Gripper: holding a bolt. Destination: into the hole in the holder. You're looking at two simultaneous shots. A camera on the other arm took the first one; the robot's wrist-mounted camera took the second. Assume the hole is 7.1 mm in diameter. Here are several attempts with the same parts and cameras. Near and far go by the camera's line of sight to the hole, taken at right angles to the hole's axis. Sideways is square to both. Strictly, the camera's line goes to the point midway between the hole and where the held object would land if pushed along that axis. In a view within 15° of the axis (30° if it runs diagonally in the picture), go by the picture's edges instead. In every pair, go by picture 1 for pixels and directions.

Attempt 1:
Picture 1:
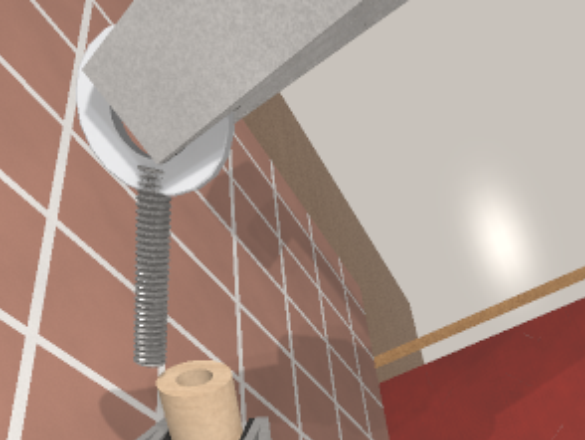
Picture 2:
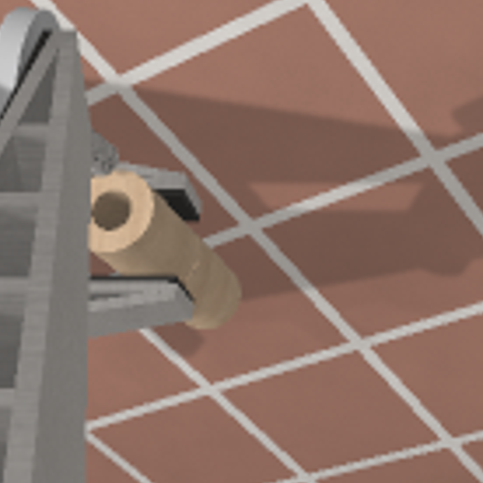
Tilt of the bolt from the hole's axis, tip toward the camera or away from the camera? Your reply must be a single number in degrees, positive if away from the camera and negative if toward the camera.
-5

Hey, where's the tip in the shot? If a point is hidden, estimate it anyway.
(149, 362)

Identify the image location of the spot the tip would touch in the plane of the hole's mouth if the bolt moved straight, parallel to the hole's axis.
(155, 380)

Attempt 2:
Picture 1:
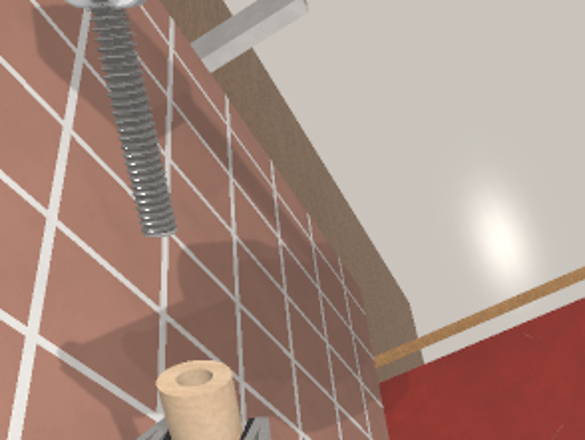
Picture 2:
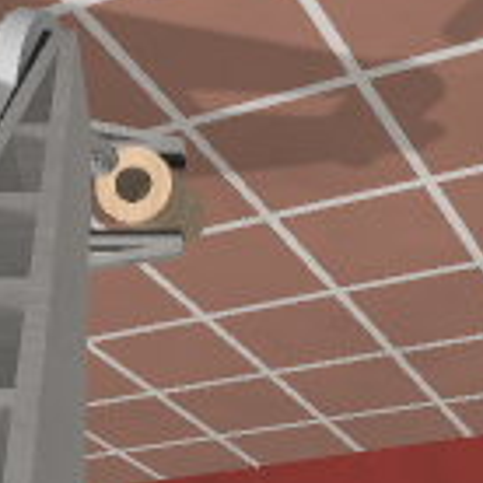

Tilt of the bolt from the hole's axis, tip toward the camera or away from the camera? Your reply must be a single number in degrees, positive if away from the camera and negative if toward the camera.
0

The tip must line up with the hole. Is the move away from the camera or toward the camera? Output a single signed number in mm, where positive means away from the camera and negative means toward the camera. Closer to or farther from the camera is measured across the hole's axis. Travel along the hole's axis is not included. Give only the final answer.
0.0

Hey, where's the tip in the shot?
(160, 232)

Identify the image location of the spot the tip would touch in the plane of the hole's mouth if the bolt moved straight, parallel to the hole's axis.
(194, 377)

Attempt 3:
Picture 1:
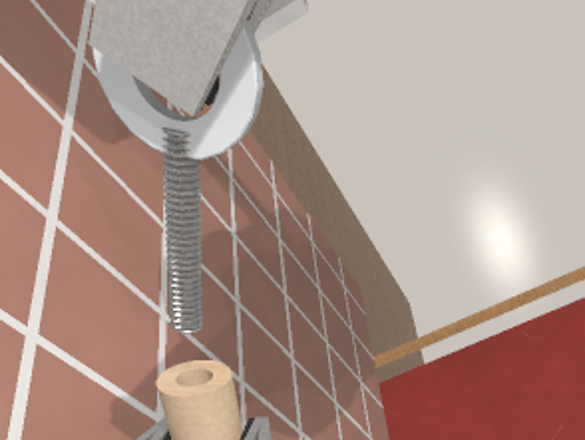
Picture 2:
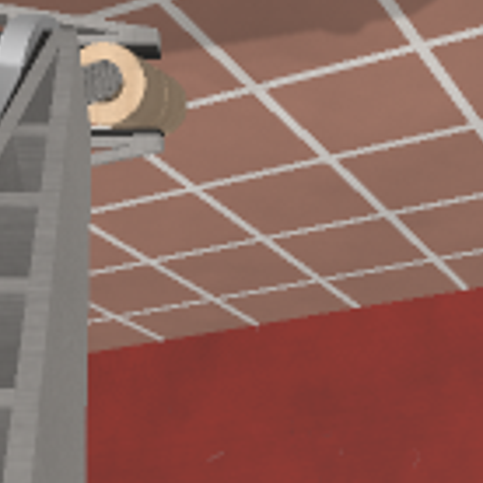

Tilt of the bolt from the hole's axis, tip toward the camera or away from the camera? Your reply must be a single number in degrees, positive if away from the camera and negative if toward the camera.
5

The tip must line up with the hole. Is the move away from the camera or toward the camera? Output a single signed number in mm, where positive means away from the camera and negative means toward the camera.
-2.2

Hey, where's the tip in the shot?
(186, 326)

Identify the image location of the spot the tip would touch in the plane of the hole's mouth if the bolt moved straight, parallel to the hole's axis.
(196, 371)

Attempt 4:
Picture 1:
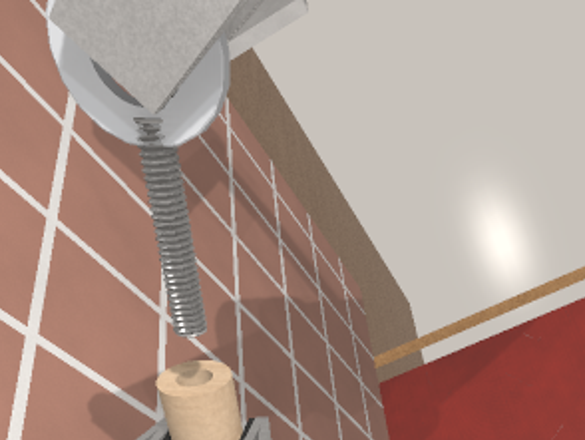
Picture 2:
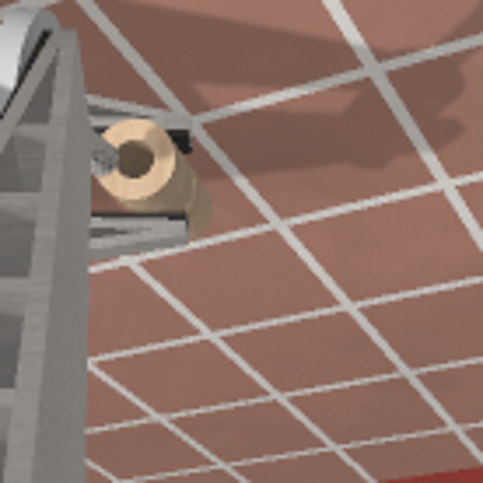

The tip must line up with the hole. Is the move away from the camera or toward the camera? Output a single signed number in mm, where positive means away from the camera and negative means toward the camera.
3.8

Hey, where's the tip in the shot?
(191, 330)

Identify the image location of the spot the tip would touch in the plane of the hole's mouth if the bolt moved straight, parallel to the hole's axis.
(203, 385)
